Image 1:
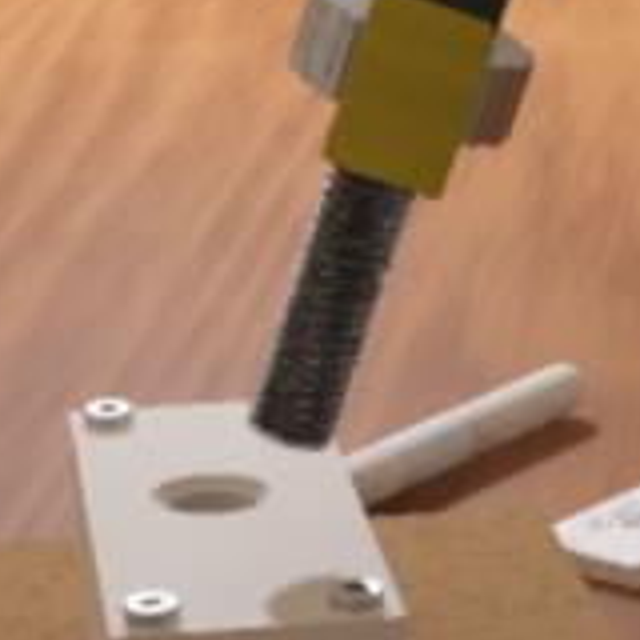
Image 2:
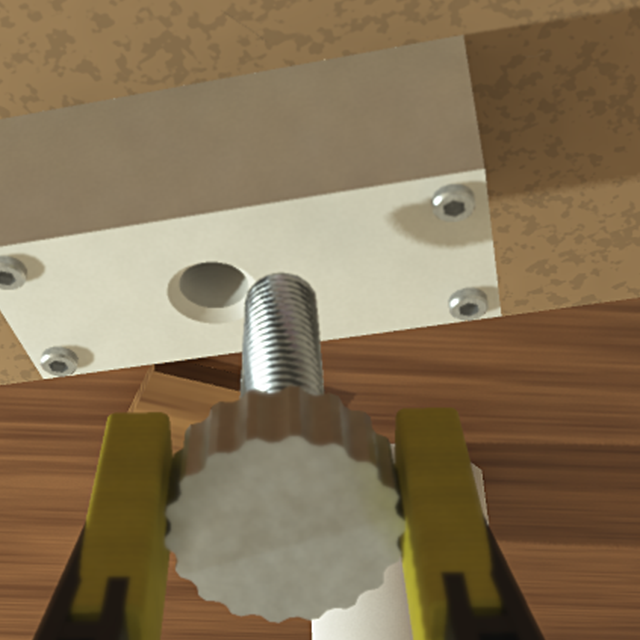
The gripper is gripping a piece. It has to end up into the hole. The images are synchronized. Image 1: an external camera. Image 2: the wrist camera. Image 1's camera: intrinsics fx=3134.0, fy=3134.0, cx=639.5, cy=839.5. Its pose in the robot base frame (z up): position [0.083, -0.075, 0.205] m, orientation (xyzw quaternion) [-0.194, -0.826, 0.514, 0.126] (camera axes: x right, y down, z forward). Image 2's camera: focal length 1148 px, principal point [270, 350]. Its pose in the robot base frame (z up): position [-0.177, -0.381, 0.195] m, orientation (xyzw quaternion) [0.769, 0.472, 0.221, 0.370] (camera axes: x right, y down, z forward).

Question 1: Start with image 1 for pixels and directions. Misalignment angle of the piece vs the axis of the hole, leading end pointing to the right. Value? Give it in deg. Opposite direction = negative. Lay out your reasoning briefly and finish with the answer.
Leading end at [287, 432]
30 mm back along its center line: [358, 220]
If it were straight, that would be at [277, 205]
The difference has a component of 79.5 px to the right
At about 7.94 px/mm, that's 79.5 / 7.94 = 10.0 mm
Its back end leans asin(10.0 / 30) = 19° that way, so its leading end points to the left
=> -19
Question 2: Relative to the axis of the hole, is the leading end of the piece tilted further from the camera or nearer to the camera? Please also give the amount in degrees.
3° further
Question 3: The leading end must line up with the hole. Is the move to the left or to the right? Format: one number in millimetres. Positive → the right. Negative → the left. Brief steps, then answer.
Leading end at [287, 432], hole at [211, 493]
Gap along the axis ≈ 12.8 mm
Pushed straight in, it lands at [291, 524]
Its miss has a component of 78.6 px to the right
Scale that way ≈ 7.51 px/mm
Offset = 78.6 / 7.51 = 10.5 mm
=> -10.5
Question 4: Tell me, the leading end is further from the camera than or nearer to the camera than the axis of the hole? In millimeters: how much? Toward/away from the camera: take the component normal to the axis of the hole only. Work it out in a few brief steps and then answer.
Image 1: leading end at [287, 432], hole at [211, 493]
Image 2: leading end at [280, 303], hole at [213, 293]
Let g be the gap along the axis, d the offset away from image 1's camera, and s the offset to the right in image 1
s ≈ 10.5 mm
In image 1 it looks 7.5 mm out along the axis: 0.94 g + 0.34 d = 7.5
In image 2 it looks 10.9 mm across the axis (right is positive): -0.98 d - 0.21 s = 10.9
Solving: g = 12.8 mm, d = -13.4 mm
=> 13.4 mm nearer
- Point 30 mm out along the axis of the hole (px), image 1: [199, 277]
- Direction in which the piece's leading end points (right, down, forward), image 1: [-0.35, 0.84, 0.42]
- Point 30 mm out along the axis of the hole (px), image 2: [205, 433]
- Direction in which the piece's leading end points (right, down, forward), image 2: [0.00, -0.52, 0.85]
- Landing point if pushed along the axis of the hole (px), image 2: [281, 246]
